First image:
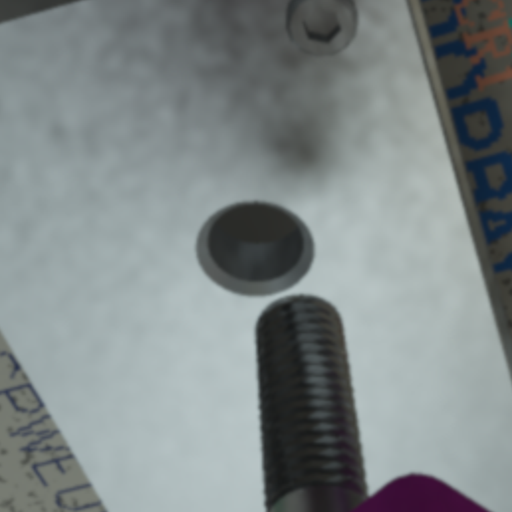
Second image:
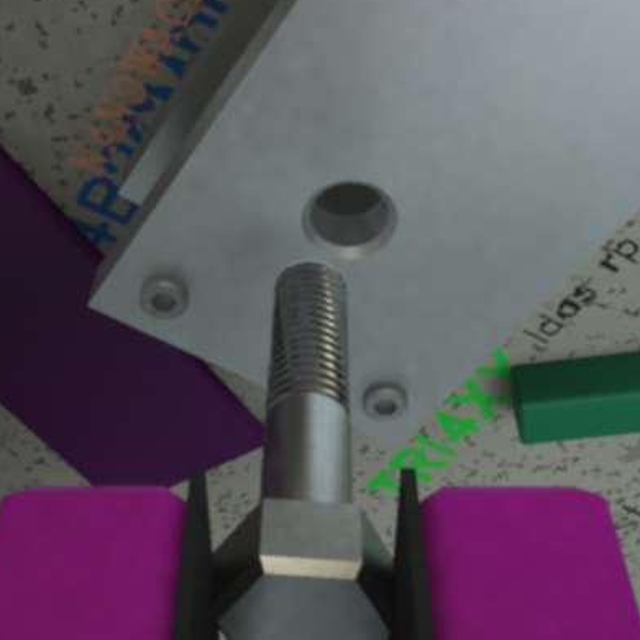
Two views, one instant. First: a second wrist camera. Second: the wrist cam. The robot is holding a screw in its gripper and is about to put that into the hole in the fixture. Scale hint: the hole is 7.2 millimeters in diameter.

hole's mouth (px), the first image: (255, 250)
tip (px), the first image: (298, 325)
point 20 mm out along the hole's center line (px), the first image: (244, 445)
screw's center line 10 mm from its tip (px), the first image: (310, 438)
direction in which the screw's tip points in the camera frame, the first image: [-0.09, -0.62, 0.78]
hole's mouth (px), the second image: (349, 220)
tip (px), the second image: (310, 288)
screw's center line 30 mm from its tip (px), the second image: (304, 599)
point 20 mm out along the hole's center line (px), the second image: (359, 377)
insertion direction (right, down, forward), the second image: [0.00, -0.56, 0.83]
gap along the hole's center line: 11 mm
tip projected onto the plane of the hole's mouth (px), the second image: (309, 209)
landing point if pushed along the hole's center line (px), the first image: (299, 228)

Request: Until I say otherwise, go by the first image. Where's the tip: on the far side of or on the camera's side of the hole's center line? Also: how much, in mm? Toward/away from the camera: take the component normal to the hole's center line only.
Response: camera's side, 2 mm

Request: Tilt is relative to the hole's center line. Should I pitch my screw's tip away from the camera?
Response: Yes.

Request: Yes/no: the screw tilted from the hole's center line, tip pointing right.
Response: no

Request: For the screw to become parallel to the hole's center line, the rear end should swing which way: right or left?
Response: left

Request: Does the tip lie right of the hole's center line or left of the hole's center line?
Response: right

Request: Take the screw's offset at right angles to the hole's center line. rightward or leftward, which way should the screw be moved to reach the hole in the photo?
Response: leftward

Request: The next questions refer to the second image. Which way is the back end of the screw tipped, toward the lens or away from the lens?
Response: Toward the lens
